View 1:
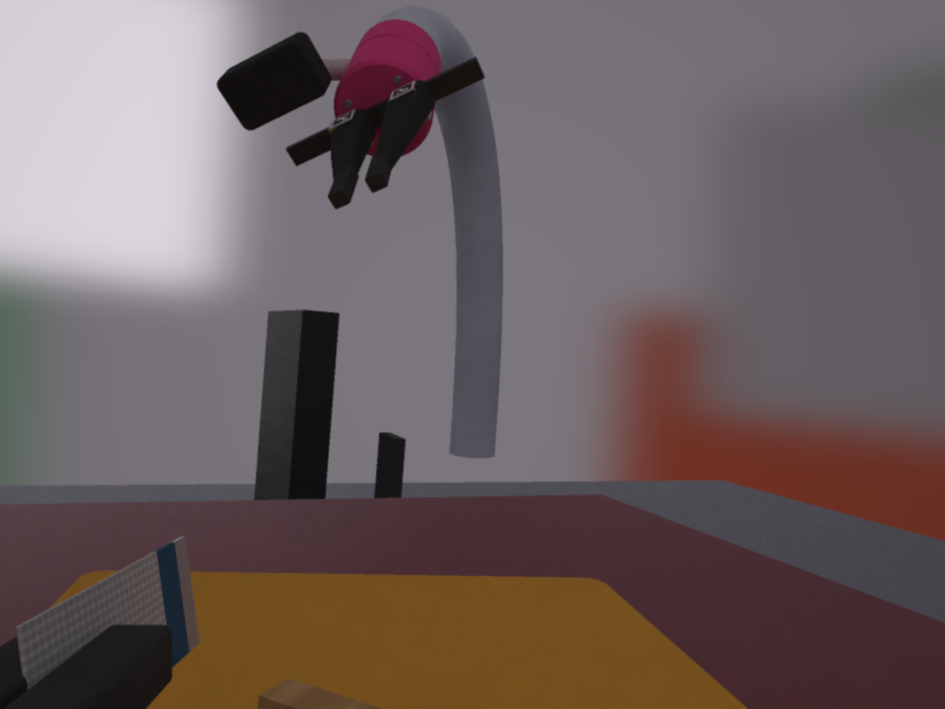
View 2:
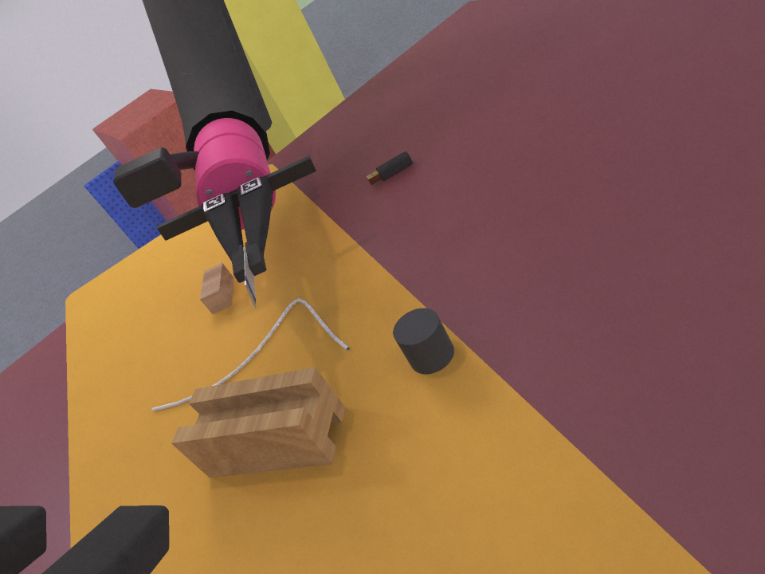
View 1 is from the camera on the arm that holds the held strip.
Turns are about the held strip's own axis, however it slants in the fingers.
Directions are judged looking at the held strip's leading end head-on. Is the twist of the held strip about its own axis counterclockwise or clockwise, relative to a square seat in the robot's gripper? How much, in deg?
8° clockwise
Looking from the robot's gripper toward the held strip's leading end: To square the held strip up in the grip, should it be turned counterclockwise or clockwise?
clockwise
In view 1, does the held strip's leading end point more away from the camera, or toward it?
away
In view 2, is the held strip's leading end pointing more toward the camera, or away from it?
toward
